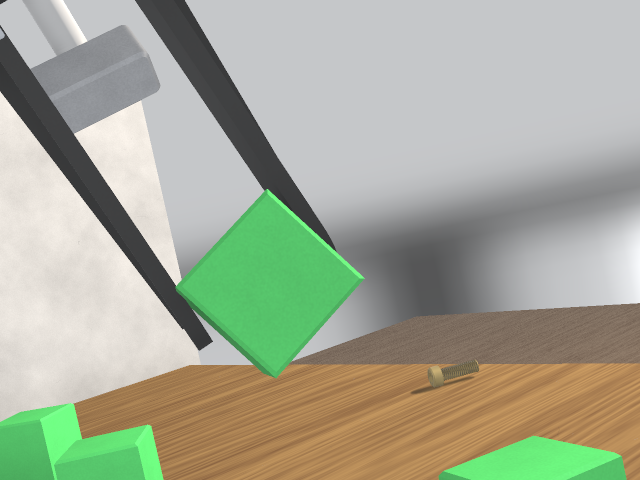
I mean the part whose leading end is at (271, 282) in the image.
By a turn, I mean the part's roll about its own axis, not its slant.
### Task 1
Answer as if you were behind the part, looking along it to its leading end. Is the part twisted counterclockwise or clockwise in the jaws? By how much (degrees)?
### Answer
Clockwise, 14°
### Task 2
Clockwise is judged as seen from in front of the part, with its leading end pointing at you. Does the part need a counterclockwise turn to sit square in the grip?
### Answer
No
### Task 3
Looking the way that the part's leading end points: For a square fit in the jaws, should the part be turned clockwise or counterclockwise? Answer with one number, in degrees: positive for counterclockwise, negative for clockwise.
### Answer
14
